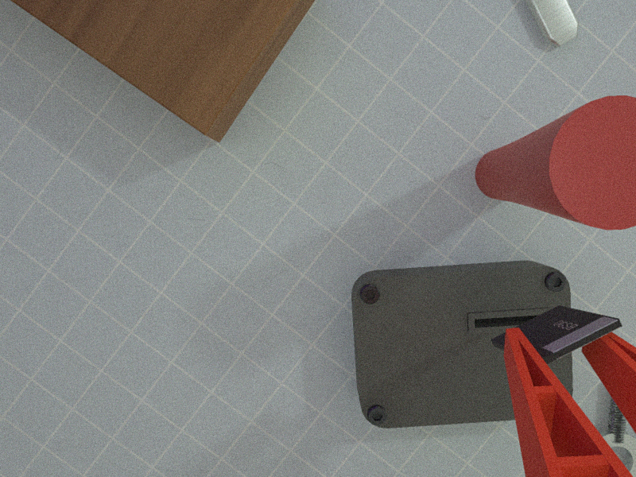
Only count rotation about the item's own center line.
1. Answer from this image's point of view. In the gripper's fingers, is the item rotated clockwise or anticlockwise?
anticlockwise
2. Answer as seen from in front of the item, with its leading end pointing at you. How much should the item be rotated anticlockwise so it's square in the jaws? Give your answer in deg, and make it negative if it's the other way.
22
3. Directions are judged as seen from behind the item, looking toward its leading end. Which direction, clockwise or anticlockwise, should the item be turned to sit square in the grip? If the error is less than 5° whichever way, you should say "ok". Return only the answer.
clockwise
